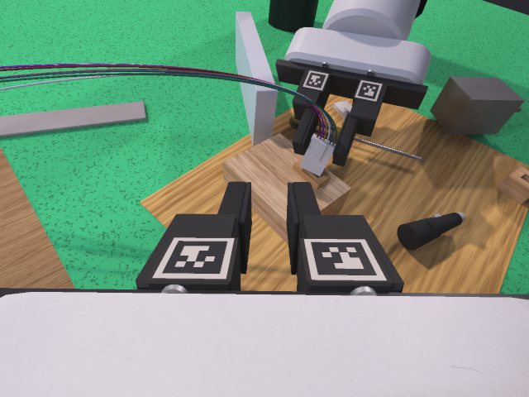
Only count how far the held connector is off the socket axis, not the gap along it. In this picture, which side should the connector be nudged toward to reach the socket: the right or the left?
It should be nudged toward the right.
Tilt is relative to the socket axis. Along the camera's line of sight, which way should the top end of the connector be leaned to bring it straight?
Toward the camera
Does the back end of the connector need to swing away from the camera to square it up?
No
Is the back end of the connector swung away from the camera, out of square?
Yes
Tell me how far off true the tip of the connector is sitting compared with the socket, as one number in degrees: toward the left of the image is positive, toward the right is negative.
9°
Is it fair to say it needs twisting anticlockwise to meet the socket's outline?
No
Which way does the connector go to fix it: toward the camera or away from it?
Away from the camera, 2.4 mm.
